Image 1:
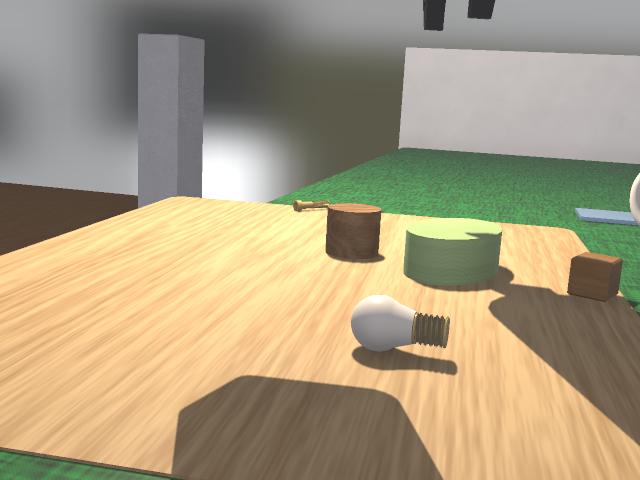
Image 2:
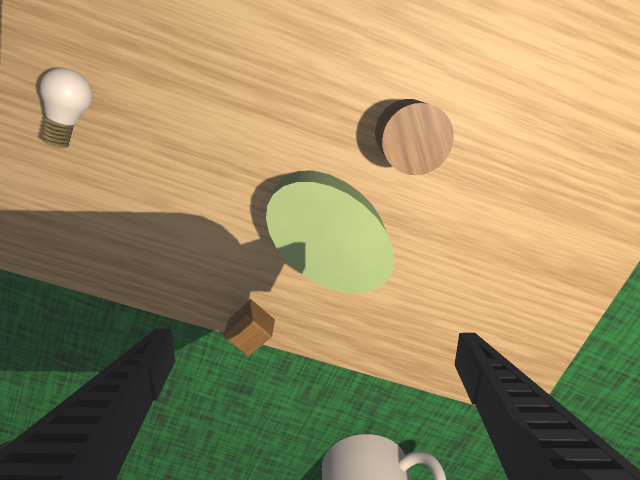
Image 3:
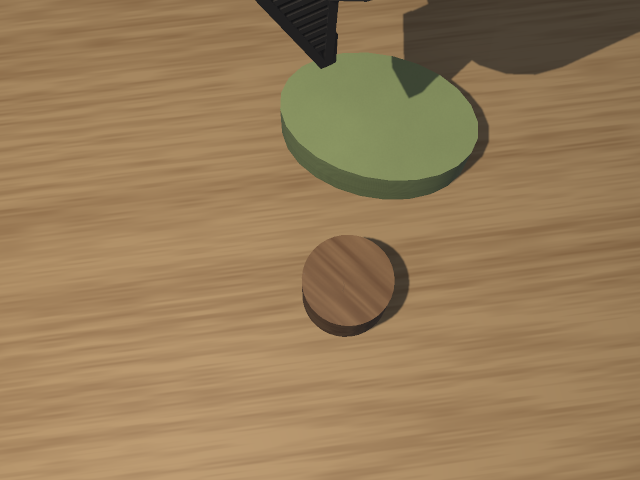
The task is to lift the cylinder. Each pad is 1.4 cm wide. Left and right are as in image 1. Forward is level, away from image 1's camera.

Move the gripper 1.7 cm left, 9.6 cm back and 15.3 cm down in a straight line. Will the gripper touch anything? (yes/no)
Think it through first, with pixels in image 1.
Path of the gripper's tip: [453, 24] to [433, 267]
Height above the table: 18.1 cm to 2.8 cm
Nothing is in the way.
Answer: no
